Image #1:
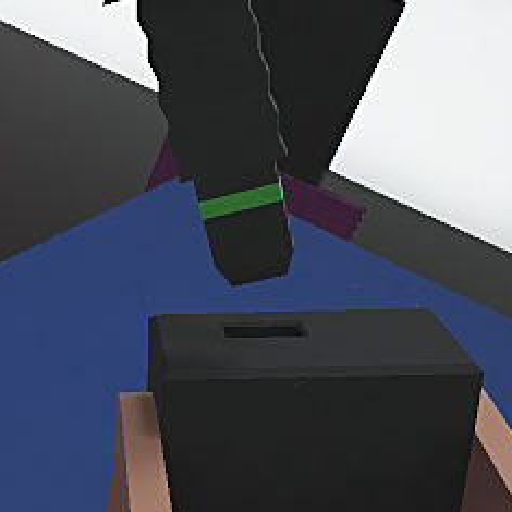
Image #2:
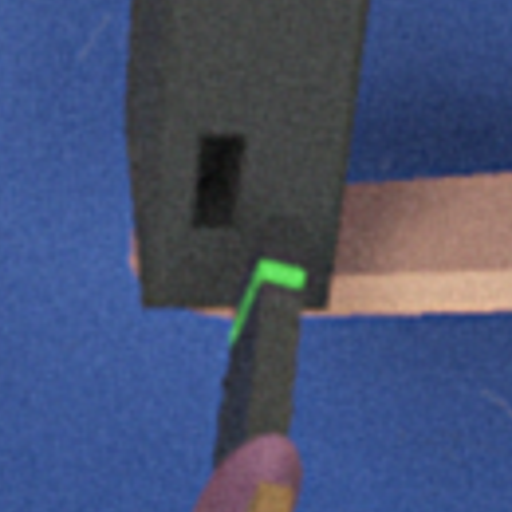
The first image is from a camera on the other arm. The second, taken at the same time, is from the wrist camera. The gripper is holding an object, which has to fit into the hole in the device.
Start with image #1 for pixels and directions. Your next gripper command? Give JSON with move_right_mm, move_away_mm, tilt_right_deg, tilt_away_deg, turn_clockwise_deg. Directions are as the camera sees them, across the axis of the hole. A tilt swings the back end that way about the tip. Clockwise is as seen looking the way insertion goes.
{"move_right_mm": 0.8, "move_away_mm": 5.1, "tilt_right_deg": 17, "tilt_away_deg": -5, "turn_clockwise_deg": -12}
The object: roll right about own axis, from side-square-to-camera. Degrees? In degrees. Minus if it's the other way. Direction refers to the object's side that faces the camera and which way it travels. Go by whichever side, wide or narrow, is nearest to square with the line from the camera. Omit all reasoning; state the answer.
-6
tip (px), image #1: (260, 277)
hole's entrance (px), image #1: (262, 329)
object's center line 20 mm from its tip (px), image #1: (222, 123)
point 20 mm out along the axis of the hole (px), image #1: (272, 184)
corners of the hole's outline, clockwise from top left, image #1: (222, 323), (297, 322), (304, 334), (227, 336)
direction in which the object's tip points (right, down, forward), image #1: [0.28, 0.91, 0.30]
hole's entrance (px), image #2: (218, 185)
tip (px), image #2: (273, 240)
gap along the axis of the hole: 9 mm
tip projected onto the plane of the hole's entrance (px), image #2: (264, 201)
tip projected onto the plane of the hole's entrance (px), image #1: (256, 344)
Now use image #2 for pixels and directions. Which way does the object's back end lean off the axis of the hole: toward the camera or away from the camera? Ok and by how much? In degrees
13° away
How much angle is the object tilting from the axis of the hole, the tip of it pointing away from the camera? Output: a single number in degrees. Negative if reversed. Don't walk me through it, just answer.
-13
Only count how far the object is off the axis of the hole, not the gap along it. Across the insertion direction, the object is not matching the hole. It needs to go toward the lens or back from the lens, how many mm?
Toward the lens, 3 mm.
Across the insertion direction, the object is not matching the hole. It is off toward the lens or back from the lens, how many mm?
Back from the lens, 3 mm.
